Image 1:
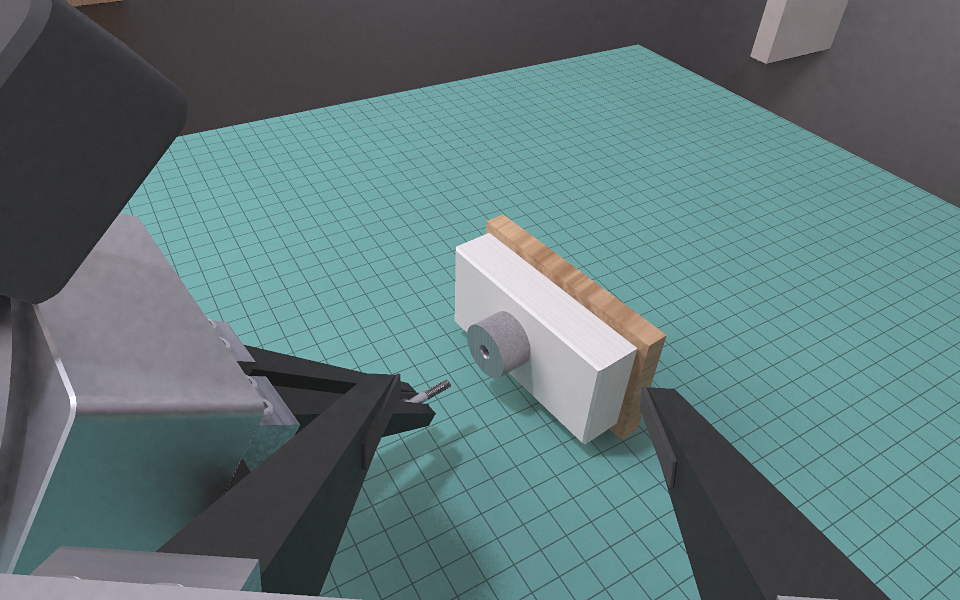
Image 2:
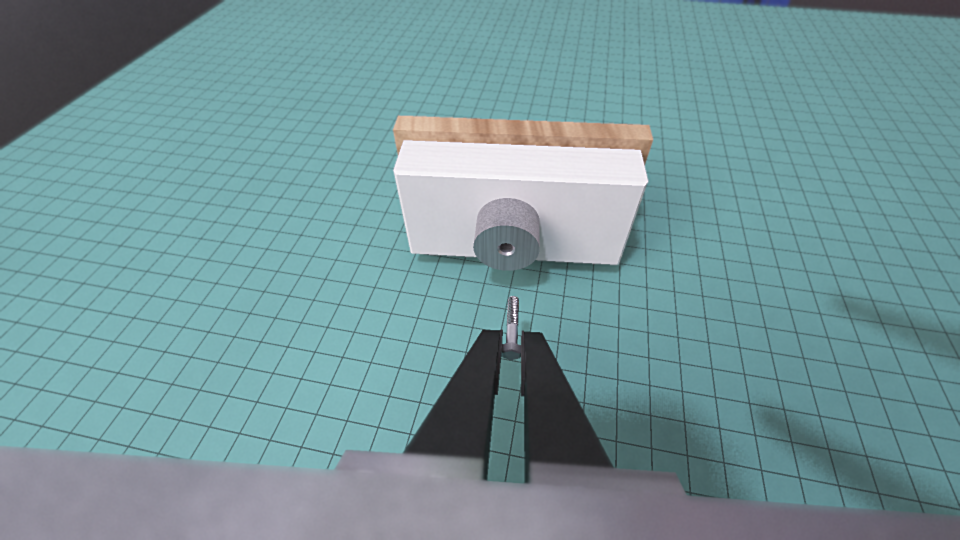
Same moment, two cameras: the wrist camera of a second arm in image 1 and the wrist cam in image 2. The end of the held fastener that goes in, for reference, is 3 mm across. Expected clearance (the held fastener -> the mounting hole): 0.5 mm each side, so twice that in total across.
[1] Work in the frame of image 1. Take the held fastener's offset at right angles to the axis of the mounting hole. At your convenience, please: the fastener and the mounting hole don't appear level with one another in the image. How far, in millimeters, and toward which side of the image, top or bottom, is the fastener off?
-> Toward the bottom, 3.3 mm
